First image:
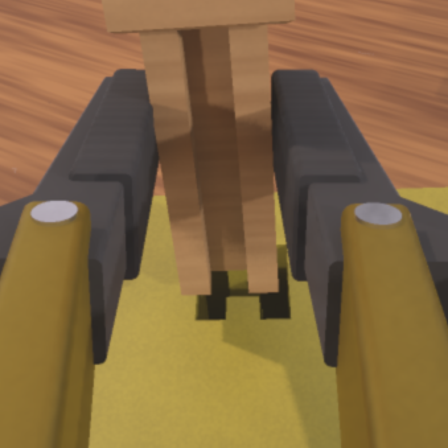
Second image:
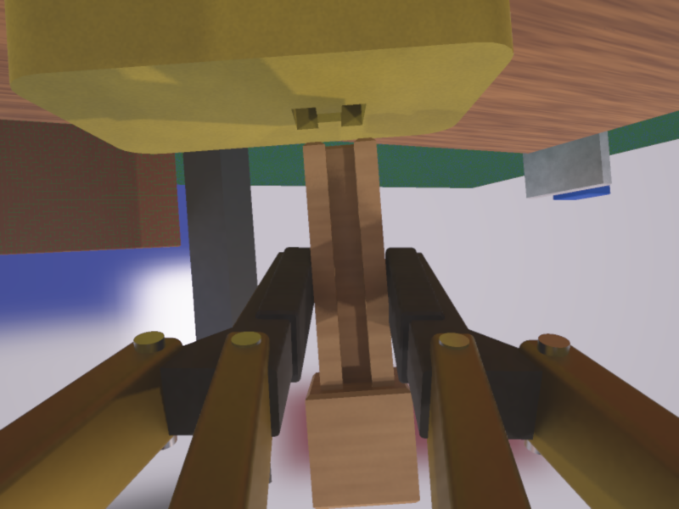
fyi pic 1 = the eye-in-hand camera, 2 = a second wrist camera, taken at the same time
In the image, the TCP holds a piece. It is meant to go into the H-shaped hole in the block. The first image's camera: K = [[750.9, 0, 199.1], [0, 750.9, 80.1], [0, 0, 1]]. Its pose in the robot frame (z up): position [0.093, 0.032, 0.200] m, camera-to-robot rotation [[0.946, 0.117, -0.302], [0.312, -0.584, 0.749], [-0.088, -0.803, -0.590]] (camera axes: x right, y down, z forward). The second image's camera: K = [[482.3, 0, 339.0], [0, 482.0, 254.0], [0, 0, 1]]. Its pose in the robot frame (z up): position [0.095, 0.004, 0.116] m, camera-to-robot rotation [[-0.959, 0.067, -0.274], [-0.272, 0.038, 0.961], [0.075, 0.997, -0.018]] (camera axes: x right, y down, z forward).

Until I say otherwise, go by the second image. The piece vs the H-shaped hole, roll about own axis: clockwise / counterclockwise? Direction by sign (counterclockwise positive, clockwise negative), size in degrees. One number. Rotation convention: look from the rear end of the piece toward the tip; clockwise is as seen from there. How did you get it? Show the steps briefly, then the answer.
Across its tip, its midline runs from (309, 150) to (369, 145)
Matched to the H-shaped hole, that would run from (309, 149) to (369, 145)
So it's rolled about 1° counterclockwise
So: 1
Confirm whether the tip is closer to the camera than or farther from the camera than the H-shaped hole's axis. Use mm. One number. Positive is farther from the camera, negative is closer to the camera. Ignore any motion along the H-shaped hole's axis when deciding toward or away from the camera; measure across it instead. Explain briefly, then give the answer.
The second image: tip at (339, 147), H-shaped hole at (329, 117)
The first image: tip at (229, 259), H-shaped hole at (242, 280)
Let g be the gap along the axis, d the offset away from the second image's camera, and s the offset to the right in the second image
s ≈ 2.1 mm
In the second image it looks 7.6 mm out along the axis: 0.96 g + 0.29 d = 7.6
In the first image it looks 4.2 mm out along the axis: 0.63 g + 0.78 d + 0.04 s = 4.2
Solving: g = 8.4 mm, d = -1.5 mm
So: -1.5
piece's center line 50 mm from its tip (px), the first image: (208, 43)
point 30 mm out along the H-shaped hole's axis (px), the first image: (233, 171)
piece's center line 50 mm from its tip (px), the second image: (354, 340)
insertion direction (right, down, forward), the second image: [-0.07, -1.00, 0.02]
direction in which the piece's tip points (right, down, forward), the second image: [-0.07, -1.00, 0.02]
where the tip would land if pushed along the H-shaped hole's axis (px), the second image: (337, 115)
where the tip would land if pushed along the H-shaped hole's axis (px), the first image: (232, 287)
